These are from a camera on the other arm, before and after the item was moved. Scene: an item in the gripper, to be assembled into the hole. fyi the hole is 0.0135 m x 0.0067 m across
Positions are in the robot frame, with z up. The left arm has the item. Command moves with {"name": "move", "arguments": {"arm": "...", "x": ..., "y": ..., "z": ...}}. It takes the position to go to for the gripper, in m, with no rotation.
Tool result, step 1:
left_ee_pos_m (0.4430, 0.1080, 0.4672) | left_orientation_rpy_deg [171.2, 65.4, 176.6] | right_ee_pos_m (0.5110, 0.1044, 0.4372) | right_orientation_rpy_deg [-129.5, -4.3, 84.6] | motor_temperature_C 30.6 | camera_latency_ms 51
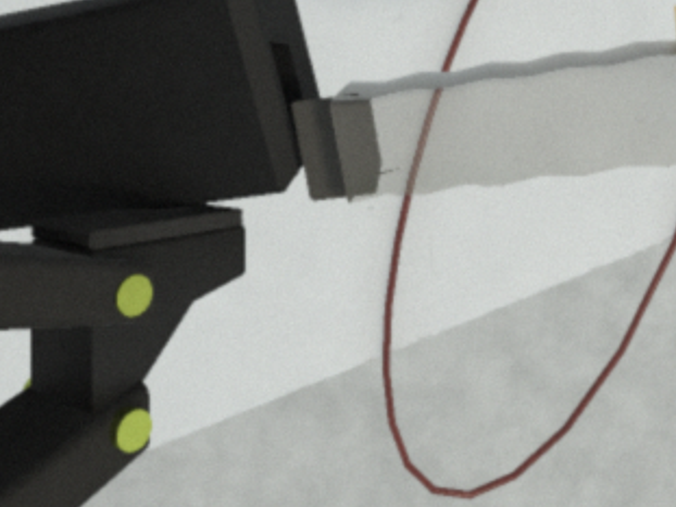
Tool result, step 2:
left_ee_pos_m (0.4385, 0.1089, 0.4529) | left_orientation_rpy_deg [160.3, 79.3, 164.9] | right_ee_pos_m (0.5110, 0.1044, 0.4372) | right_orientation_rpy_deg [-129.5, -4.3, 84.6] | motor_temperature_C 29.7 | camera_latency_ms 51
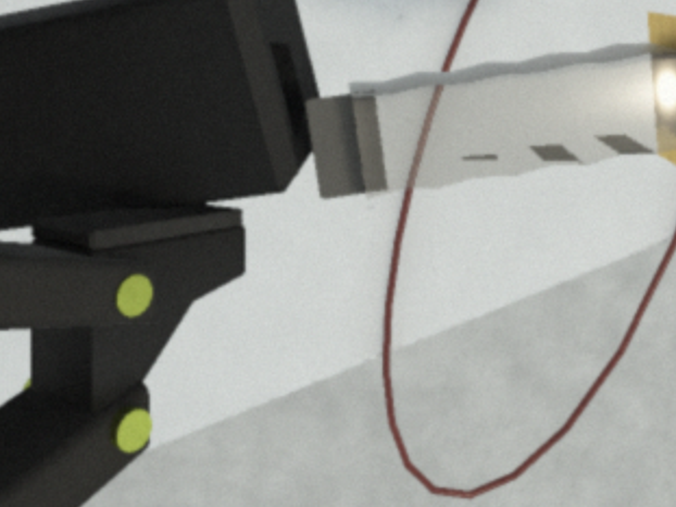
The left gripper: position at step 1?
(0.4430, 0.1080, 0.4672)
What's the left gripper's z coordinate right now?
0.4529
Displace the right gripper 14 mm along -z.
{"name": "move", "arguments": {"arm": "right", "x": 0.5110, "y": 0.1044, "z": 0.4232}}
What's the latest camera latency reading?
51 ms
